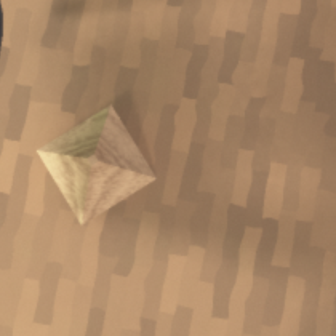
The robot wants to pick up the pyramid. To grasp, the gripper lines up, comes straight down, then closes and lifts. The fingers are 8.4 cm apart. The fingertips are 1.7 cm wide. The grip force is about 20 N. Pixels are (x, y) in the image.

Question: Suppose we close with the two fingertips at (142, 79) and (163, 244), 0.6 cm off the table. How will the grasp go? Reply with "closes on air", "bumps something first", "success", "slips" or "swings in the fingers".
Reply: slips
